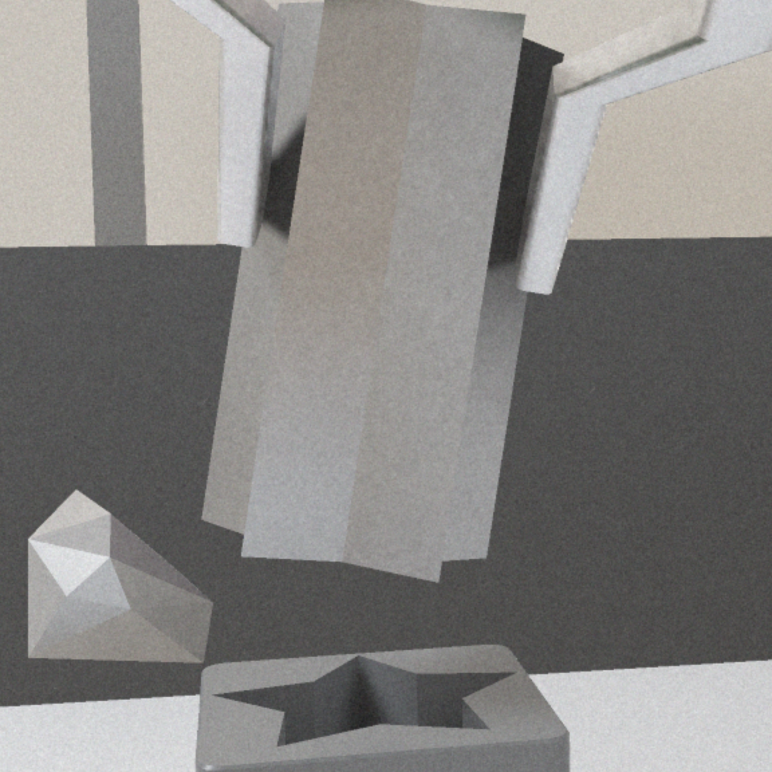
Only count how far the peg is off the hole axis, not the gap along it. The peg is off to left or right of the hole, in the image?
Left
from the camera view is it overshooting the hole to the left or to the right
to the left
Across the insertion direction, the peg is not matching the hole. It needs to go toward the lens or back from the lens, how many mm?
Toward the lens, 2.8 mm.
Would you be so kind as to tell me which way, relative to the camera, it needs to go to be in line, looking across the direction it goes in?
Toward the camera
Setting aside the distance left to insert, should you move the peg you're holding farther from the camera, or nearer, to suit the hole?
Nearer
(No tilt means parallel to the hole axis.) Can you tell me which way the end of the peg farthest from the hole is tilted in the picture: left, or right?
Right
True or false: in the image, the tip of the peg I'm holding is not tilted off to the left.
False
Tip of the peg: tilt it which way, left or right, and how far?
10° to the right
